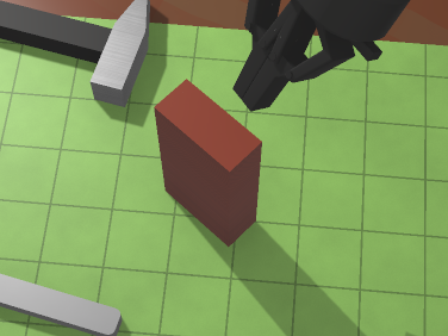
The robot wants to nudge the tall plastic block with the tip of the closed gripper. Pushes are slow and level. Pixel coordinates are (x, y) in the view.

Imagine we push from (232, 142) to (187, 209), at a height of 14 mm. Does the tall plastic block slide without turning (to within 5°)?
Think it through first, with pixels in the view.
In the view, it goes mostly down.
The center of mass is at (209, 168). Projected to the push's height, it's at (210, 197).
The push's line passes left of the center of mass.
Pushing down, left of the center of mass, turns it counterclockwise.
Answer: No.
